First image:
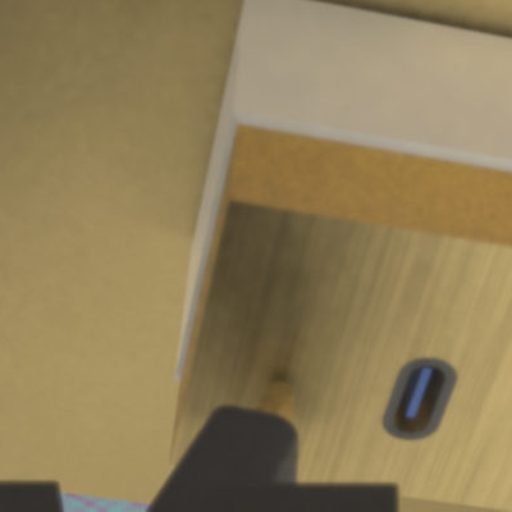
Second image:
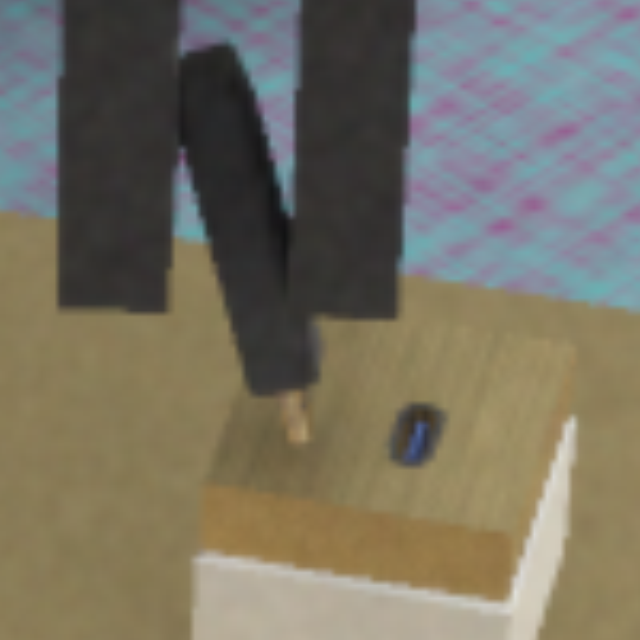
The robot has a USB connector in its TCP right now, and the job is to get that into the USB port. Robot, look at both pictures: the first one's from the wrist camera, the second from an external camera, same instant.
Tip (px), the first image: [281, 418]
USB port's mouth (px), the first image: [419, 399]
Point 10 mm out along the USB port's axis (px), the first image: [422, 489]
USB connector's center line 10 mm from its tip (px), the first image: [242, 484]
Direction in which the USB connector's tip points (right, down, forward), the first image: [0.24, -0.38, 0.89]
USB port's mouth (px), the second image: [416, 435]
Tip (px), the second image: [302, 430]
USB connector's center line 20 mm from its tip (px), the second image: [258, 265]
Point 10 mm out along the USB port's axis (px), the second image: [420, 363]
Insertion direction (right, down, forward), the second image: [0.05, 0.70, 0.71]
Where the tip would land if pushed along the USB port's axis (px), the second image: [302, 438]
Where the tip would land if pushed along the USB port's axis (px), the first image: [281, 408]
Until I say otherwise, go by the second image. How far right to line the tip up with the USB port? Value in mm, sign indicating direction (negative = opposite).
12.3
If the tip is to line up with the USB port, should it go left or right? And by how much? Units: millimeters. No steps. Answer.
12.3 mm right
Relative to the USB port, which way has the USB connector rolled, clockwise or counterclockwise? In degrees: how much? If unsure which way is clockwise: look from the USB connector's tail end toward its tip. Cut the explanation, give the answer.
11.6° counterclockwise
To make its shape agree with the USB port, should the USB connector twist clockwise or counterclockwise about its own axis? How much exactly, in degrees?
11.6° clockwise
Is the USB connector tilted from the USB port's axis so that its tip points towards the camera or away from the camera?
Towards
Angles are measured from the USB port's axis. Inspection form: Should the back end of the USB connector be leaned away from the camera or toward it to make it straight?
The back end should be leaned 14.7° toward the camera.
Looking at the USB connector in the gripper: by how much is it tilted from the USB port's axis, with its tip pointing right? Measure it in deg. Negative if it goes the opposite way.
16.3
